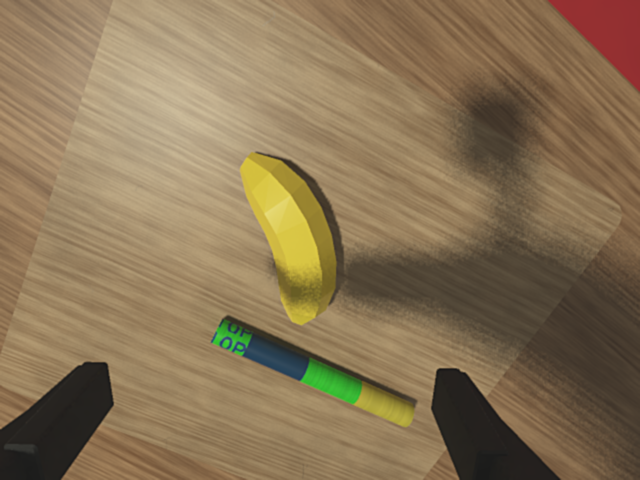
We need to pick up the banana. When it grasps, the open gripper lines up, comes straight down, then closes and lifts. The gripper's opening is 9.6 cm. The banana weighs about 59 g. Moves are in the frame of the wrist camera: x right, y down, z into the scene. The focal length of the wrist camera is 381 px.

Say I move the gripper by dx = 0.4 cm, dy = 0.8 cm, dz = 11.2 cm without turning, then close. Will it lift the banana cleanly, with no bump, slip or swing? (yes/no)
no

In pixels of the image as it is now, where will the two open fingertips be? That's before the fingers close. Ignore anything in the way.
(222, 326) and (384, 329)

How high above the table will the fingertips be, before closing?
1.8 cm

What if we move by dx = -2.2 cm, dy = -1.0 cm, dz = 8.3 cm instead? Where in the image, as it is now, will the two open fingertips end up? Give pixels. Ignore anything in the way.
(156, 304) and (342, 308)
